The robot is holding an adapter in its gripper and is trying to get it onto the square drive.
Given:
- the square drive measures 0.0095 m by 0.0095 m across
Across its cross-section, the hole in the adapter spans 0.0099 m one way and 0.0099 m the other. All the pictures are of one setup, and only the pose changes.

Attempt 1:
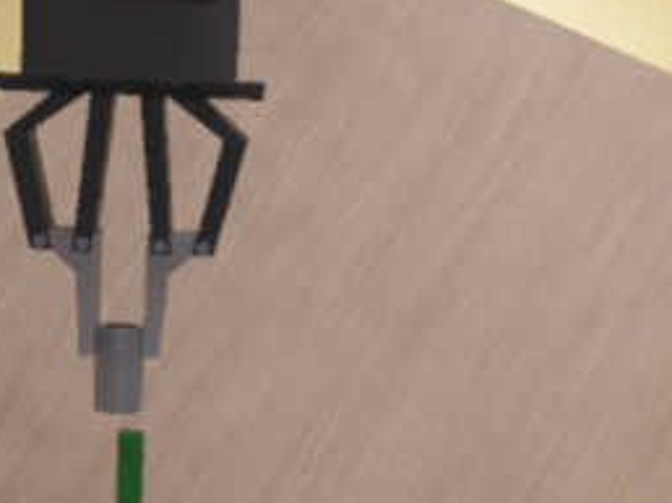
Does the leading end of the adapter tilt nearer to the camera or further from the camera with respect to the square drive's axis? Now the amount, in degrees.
0.0 degrees
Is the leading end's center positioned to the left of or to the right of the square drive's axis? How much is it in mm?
5.1 mm left
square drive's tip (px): [131, 432]
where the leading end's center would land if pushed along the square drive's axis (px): [117, 432]
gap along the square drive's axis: 8.5 mm

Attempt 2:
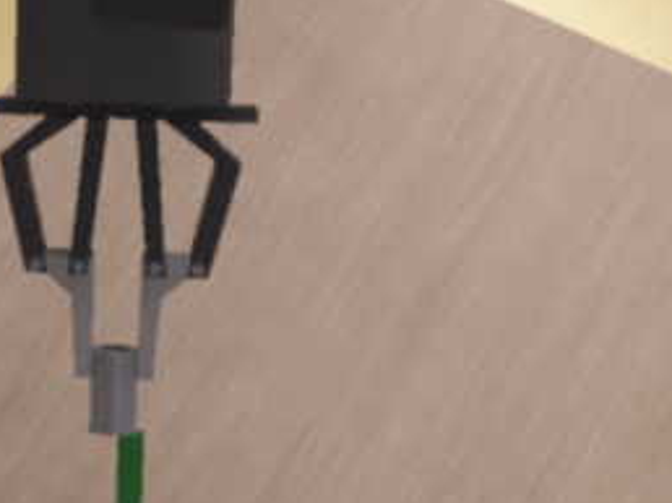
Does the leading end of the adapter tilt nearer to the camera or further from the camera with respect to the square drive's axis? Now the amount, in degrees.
0.6 degrees further
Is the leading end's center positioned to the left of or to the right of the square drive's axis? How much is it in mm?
6.9 mm left
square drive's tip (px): [131, 432]
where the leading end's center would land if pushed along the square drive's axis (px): [112, 431]
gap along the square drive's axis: 0.2 mm

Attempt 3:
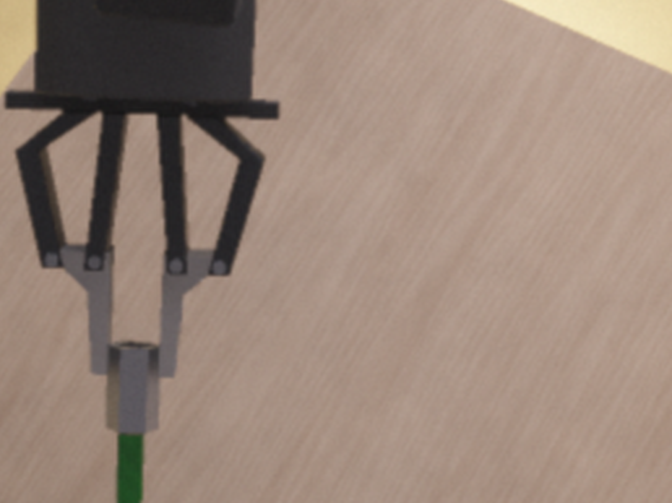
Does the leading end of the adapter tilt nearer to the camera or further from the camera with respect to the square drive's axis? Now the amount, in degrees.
0.0 degrees
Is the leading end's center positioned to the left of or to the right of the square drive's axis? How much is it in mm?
0.1 mm right
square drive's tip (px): [131, 432]
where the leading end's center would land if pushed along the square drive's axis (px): [131, 434]
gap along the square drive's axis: 2.5 mm

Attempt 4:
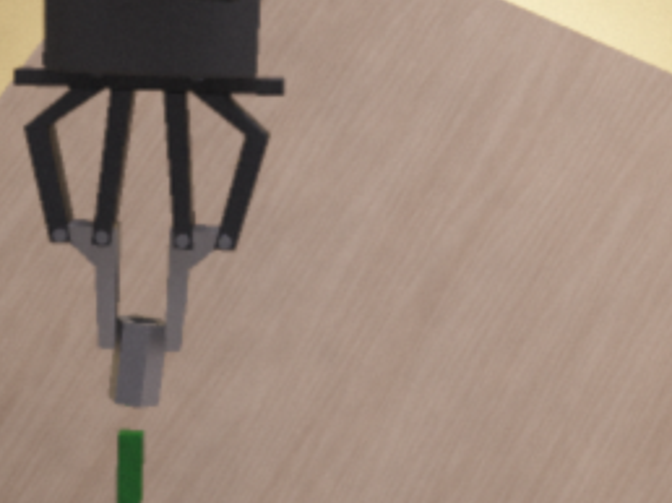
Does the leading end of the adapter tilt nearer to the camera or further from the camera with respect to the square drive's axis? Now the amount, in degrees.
2.0 degrees further
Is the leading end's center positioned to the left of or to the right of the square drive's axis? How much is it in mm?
0.3 mm right
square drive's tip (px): [131, 432]
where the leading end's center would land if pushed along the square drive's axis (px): [132, 427]
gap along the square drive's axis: 9.9 mm

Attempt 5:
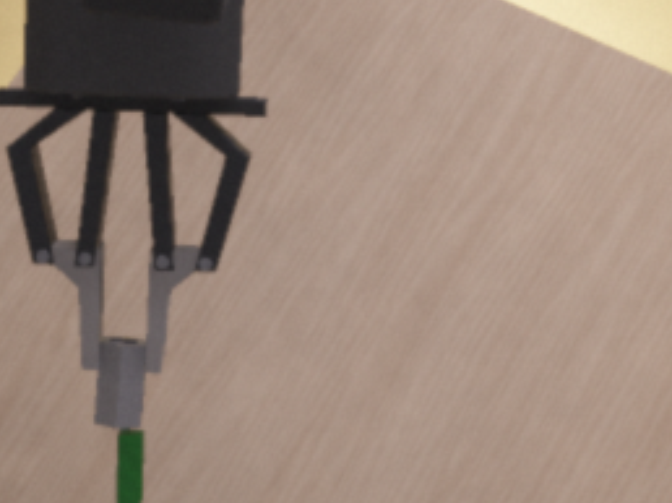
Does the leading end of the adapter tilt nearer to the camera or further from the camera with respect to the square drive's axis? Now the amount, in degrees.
0.0 degrees
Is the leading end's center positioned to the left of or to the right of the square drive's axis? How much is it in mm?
5.0 mm left
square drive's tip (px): [131, 432]
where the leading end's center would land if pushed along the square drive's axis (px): [117, 431]
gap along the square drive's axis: 3.1 mm

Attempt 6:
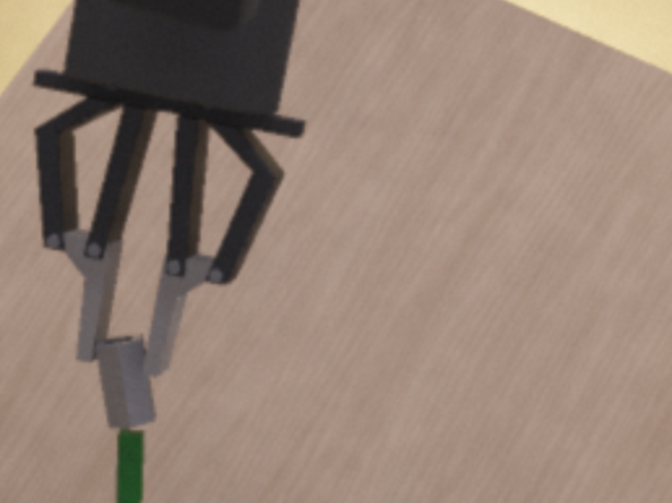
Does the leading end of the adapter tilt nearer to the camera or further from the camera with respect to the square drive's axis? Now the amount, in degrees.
0.2 degrees nearer
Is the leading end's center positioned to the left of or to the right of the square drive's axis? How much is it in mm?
0.3 mm right
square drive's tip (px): [131, 432]
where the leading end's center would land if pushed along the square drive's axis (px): [132, 433]
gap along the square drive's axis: 4.3 mm

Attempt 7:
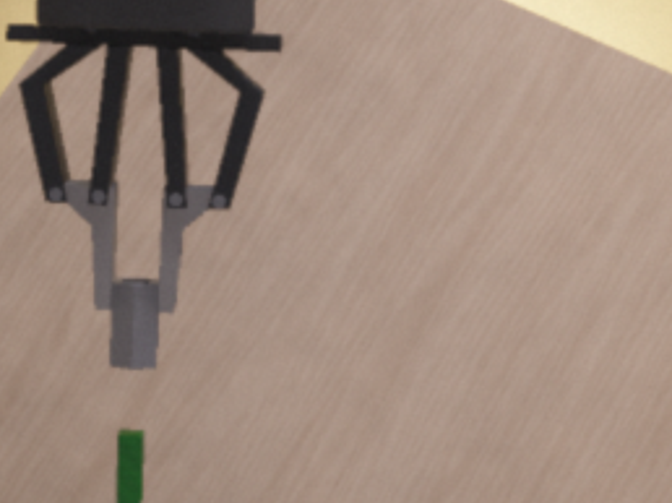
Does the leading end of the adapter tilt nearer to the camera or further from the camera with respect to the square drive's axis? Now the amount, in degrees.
0.0 degrees
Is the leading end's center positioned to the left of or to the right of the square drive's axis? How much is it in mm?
0.0 mm
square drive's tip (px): [131, 432]
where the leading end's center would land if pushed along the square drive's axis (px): [131, 432]
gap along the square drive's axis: 25.0 mm

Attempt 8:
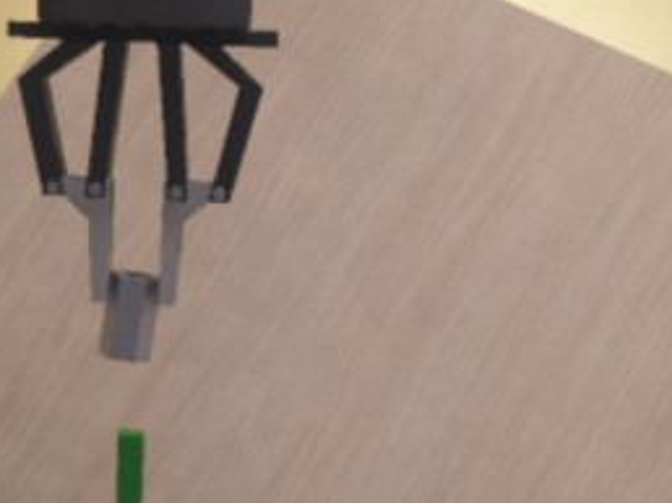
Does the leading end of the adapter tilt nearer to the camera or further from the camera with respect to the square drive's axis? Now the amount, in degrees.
0.5 degrees further
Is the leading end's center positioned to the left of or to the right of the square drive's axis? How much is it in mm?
3.7 mm left
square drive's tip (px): [131, 432]
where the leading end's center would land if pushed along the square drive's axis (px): [121, 426]
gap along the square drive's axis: 26.1 mm
